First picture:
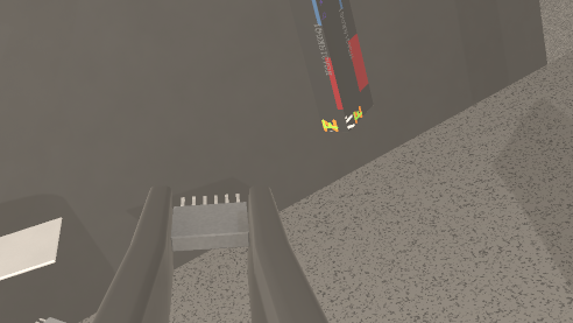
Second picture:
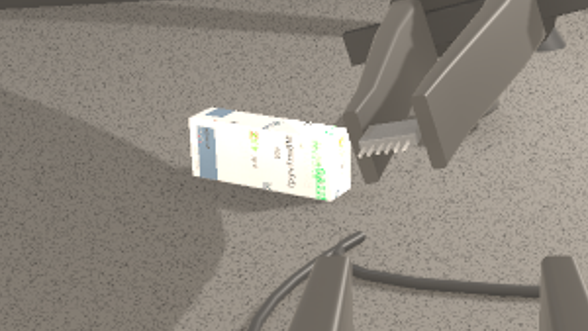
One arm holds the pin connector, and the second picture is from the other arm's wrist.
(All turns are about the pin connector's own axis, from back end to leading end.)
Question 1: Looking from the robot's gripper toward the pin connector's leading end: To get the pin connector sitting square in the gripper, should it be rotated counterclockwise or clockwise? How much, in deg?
4.3 degrees clockwise
